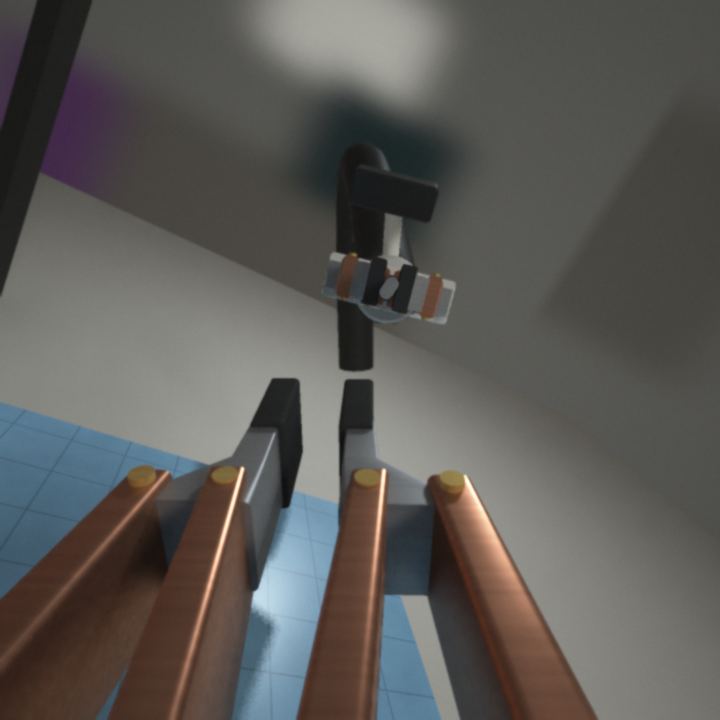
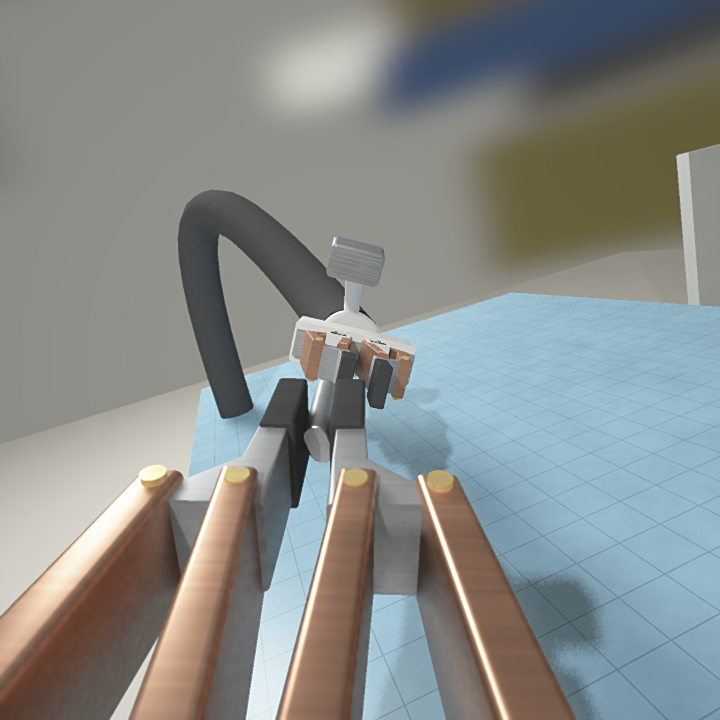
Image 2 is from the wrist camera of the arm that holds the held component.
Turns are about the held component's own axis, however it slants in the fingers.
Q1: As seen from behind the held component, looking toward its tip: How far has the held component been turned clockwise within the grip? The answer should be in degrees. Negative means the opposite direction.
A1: -19.7
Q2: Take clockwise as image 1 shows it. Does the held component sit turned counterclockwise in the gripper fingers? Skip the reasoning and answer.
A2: No
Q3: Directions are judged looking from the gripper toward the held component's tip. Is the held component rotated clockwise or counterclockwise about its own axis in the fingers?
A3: Counterclockwise
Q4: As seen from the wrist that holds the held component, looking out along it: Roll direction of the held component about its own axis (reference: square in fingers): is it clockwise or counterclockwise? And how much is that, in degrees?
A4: Counterclockwise, 19.7°
